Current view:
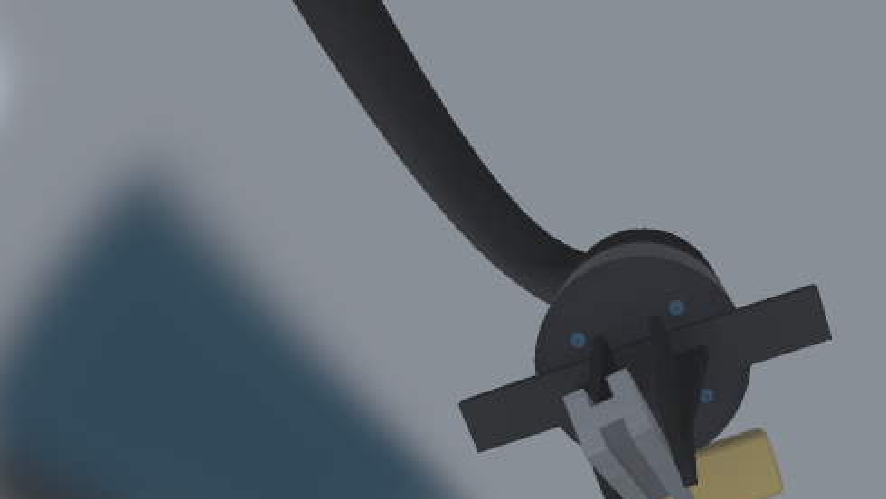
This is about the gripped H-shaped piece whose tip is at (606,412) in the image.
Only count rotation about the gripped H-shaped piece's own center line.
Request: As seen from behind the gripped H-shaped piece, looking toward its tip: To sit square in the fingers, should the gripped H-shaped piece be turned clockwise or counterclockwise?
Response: counterclockwise

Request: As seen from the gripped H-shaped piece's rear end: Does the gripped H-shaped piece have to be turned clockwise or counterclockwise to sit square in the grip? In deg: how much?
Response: 8° counterclockwise
